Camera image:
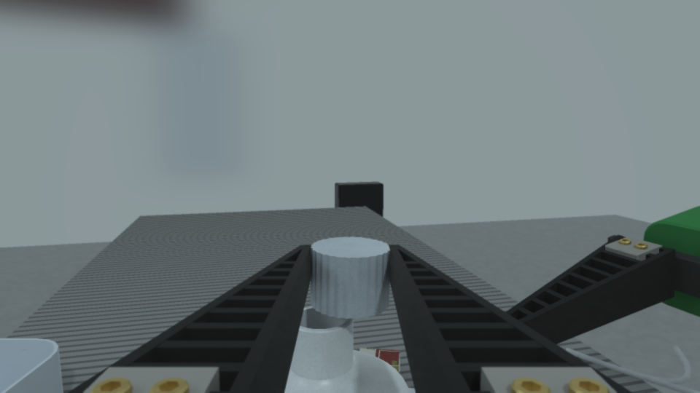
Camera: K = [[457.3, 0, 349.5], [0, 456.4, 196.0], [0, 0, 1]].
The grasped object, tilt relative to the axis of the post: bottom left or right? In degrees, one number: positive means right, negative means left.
-1.0
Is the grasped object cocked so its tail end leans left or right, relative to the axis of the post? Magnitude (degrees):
1.0 degrees right
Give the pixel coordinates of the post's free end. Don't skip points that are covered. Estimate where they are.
[320, 317]
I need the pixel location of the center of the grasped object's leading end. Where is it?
[349, 302]
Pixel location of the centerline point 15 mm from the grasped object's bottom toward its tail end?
[350, 264]
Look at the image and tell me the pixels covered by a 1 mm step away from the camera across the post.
1.1
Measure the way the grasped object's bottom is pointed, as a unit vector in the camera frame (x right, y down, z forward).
[-0.02, 0.99, 0.15]
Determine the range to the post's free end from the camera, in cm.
18.2 cm
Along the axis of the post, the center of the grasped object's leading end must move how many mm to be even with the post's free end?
6 mm
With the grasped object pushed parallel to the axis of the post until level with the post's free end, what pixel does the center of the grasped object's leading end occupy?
[349, 317]
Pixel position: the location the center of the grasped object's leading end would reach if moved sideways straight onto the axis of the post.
[320, 302]
